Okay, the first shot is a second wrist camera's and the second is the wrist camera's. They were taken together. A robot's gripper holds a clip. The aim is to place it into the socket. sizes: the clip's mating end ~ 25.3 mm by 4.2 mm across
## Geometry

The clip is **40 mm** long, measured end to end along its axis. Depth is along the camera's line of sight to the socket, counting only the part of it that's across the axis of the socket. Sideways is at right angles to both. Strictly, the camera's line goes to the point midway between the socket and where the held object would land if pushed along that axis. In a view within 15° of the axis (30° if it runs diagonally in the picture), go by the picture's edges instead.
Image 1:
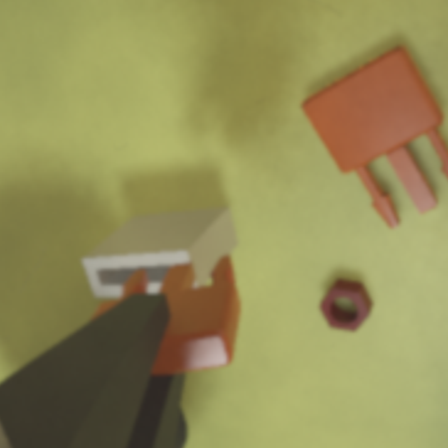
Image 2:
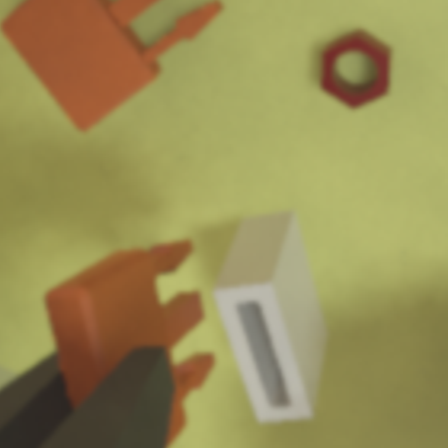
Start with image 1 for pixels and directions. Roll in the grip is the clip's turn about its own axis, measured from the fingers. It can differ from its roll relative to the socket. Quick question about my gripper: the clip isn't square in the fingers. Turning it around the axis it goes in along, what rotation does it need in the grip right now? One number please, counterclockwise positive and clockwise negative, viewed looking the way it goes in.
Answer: -3°
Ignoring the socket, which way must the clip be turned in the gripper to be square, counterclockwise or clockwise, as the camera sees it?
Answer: It must be turned clockwise in the gripper.
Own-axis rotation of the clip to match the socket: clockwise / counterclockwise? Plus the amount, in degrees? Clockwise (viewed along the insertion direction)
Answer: Counterclockwise, 1 degree
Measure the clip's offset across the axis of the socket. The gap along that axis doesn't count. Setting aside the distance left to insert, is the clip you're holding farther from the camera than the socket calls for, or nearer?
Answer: Nearer
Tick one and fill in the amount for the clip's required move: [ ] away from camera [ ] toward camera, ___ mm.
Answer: Away from camera, 20.0 mm
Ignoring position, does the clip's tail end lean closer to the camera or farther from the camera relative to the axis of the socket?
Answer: Closer
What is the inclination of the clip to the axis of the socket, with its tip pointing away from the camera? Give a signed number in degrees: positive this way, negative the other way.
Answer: 15
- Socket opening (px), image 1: (137, 275)
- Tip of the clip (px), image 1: (183, 270)
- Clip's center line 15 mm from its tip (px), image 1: (171, 299)
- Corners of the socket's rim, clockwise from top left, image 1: (95, 269), (178, 263), (184, 281), (101, 286)
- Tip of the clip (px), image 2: (193, 303)
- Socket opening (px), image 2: (264, 357)
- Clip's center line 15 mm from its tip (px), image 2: (159, 333)
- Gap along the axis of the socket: 0.0106 m
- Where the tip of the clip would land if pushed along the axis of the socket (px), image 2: (207, 271)
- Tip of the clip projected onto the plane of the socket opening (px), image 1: (202, 250)
